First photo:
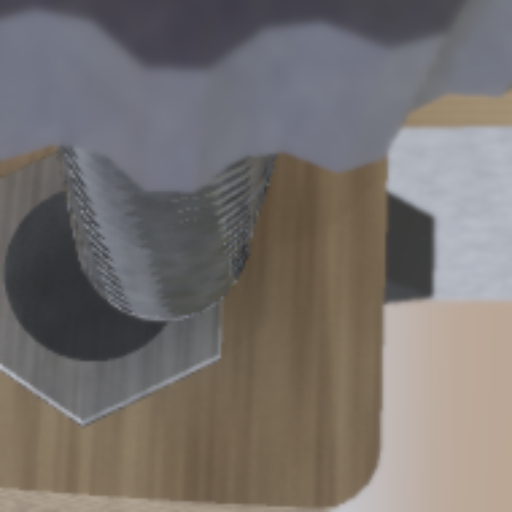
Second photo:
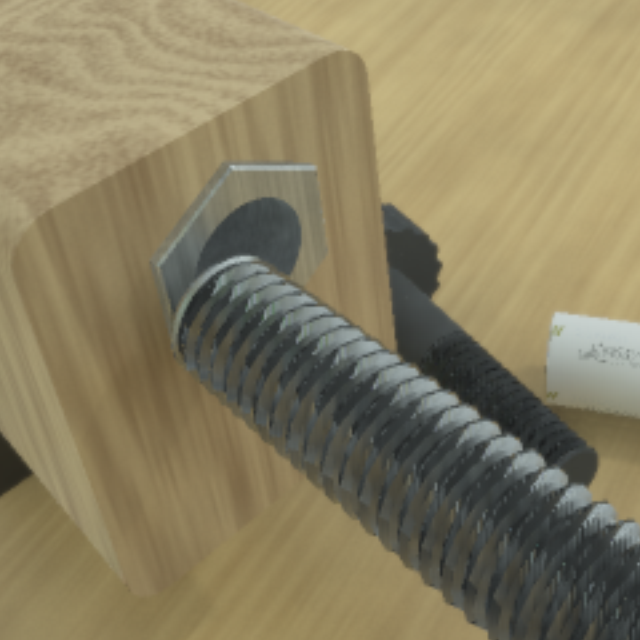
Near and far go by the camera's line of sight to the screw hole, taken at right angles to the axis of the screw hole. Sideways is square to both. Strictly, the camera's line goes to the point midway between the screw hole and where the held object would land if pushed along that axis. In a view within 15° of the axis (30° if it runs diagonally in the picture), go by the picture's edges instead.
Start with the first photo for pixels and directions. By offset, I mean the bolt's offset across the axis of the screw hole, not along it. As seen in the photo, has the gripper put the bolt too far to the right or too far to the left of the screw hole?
It has put it too far to the right.
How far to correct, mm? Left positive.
7.7 mm
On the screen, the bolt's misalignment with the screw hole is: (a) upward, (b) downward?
(a) upward
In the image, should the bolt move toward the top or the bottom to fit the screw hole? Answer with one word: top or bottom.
bottom
